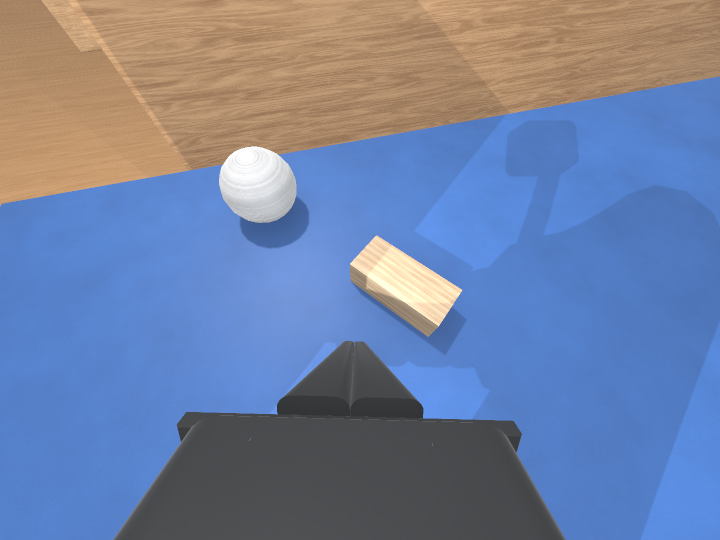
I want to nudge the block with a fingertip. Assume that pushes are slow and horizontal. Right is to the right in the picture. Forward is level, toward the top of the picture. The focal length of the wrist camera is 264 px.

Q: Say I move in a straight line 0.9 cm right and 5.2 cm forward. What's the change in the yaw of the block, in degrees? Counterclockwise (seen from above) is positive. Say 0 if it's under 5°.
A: -28

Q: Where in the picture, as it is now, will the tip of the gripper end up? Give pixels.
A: (368, 263)

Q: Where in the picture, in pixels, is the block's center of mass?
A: (401, 285)

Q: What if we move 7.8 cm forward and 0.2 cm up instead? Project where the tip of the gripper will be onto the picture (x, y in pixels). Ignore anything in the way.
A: (355, 228)
